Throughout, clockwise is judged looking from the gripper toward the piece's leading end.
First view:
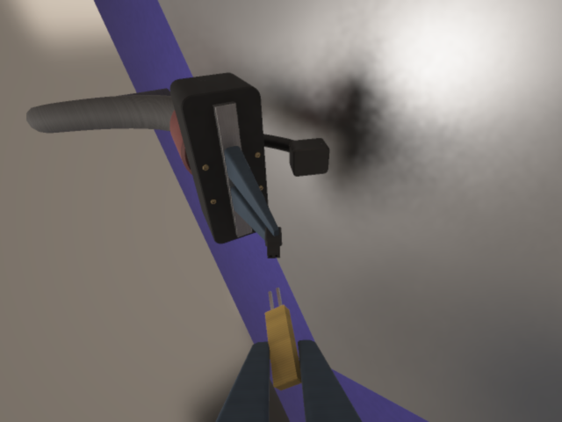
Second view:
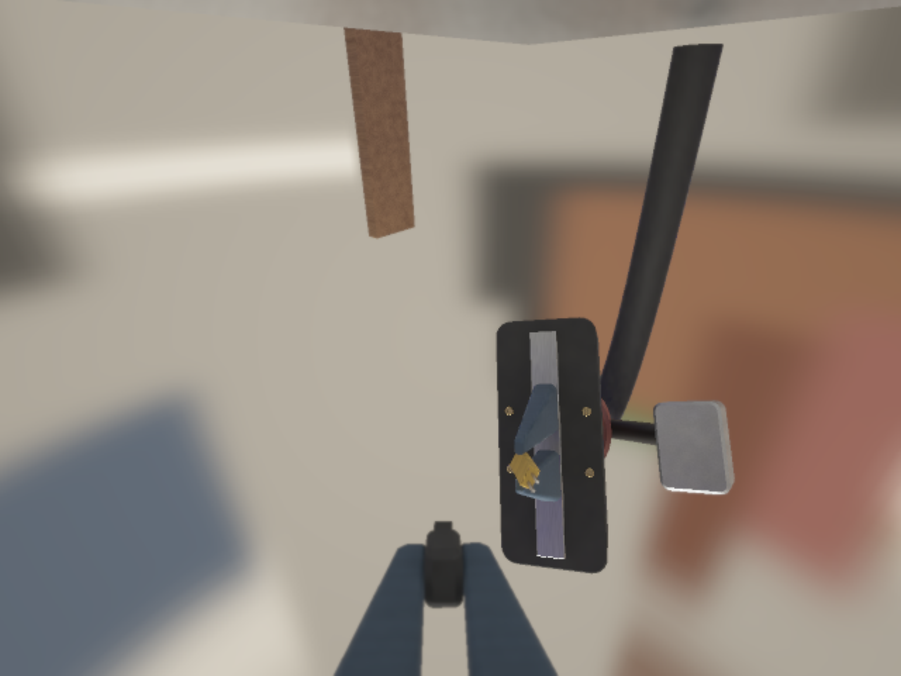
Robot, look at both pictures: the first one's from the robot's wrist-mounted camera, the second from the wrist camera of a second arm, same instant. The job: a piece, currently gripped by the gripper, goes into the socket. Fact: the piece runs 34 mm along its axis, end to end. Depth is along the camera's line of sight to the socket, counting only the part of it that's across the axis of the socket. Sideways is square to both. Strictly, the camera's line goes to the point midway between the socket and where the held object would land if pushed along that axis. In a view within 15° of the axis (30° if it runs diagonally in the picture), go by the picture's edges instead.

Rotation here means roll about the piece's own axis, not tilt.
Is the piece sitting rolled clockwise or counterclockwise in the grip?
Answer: counterclockwise
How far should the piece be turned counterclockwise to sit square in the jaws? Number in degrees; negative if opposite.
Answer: -26.0
